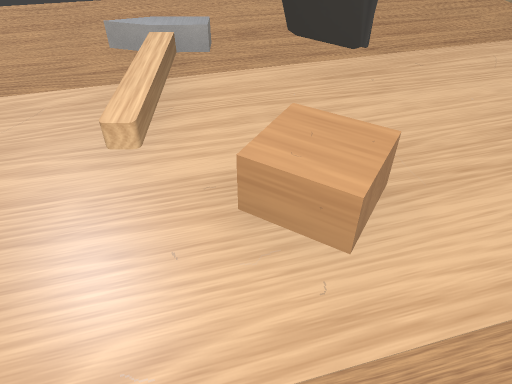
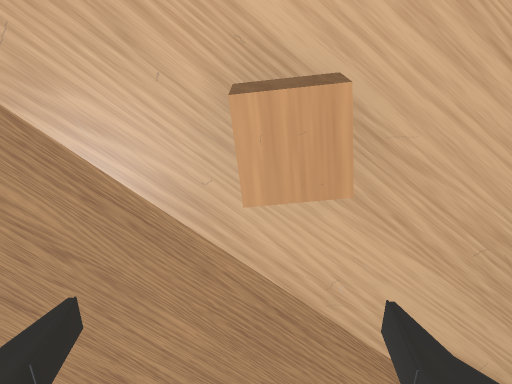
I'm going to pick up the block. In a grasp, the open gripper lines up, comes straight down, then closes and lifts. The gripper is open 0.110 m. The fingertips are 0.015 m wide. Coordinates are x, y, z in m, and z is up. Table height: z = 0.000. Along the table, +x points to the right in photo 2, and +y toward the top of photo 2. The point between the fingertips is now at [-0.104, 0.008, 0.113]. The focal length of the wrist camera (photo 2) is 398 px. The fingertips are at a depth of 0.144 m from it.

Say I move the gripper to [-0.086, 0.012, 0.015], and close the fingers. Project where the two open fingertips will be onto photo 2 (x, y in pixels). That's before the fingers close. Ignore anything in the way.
[178, 193] and [366, 194]

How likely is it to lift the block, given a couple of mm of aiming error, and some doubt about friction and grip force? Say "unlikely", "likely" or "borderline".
borderline

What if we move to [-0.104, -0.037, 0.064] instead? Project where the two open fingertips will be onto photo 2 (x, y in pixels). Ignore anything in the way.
[134, 317] and [345, 319]

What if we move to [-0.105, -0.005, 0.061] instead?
[125, 261] and [347, 263]

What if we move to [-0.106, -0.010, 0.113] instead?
[82, 350] and [370, 354]

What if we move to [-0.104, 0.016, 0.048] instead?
[130, 213] and [349, 215]

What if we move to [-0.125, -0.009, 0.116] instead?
[28, 353] and [322, 357]

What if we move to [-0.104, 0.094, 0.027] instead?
[122, 45] and [356, 46]
